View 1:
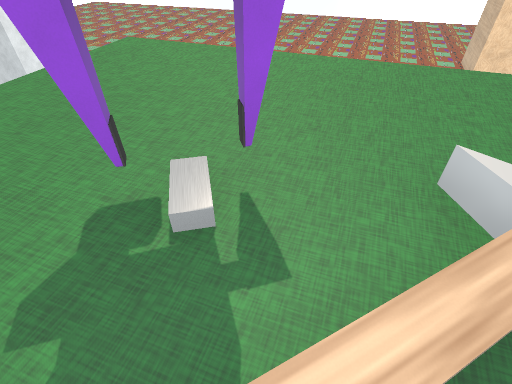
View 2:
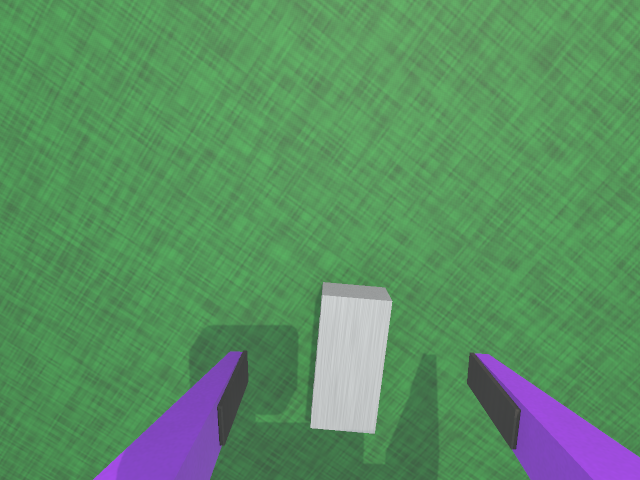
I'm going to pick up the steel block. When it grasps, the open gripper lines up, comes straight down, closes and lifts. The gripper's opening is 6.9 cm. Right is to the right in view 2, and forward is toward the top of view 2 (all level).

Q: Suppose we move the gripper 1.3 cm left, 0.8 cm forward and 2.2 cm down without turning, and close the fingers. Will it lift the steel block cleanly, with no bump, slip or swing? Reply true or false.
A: true

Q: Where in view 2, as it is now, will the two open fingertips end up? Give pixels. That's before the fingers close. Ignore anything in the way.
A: (225, 313) and (409, 314)

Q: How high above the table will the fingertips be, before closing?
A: 0.7 cm

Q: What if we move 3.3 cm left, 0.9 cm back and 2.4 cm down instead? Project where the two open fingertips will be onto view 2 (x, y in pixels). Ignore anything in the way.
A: (179, 352) and (355, 354)
